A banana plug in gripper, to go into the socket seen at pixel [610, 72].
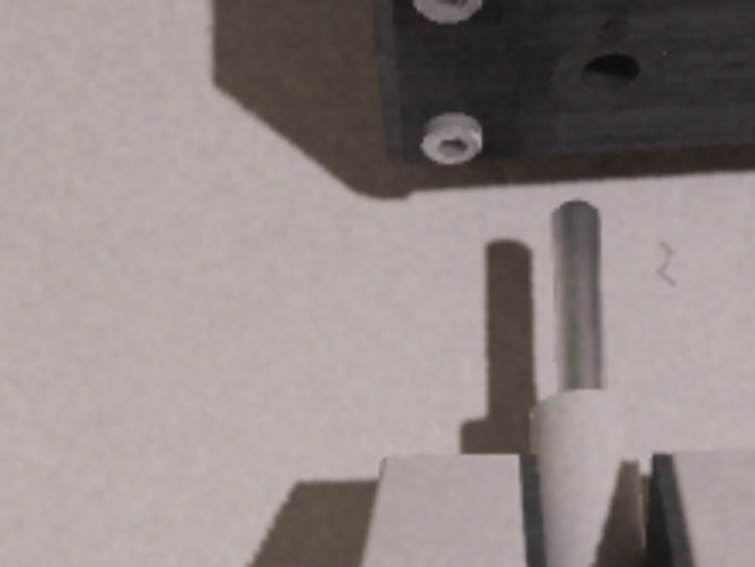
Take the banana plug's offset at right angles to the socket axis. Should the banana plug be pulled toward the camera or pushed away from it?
pulled

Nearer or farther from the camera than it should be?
farther

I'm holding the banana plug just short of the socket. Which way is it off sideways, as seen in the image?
Left.

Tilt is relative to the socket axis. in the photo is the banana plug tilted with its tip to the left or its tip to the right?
right

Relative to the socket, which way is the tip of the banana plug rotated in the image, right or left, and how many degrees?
Right, 2.7 degrees
